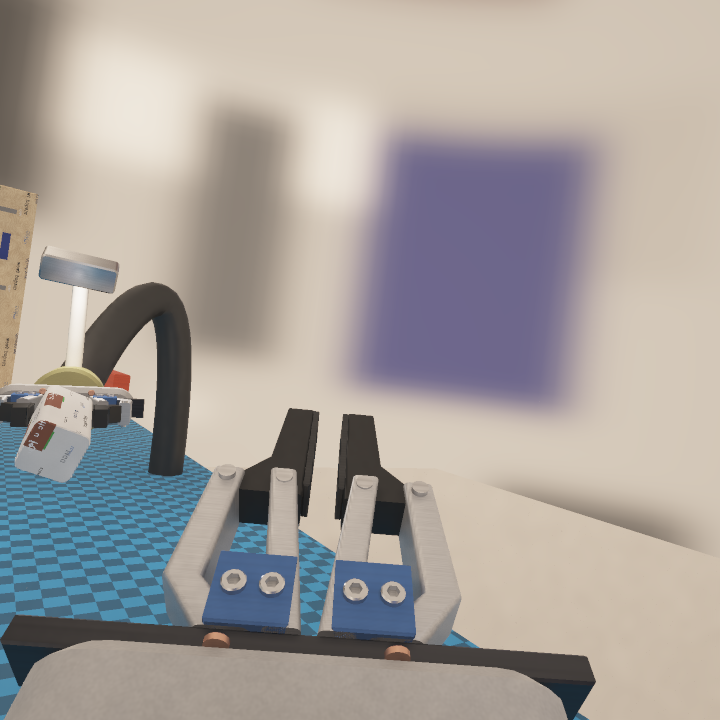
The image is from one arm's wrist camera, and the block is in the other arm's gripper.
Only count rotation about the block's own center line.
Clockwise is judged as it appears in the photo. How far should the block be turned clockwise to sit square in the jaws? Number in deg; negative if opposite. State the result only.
-22.6
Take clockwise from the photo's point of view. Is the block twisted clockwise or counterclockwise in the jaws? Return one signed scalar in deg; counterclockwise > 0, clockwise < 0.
-22.6
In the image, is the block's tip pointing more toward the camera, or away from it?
toward
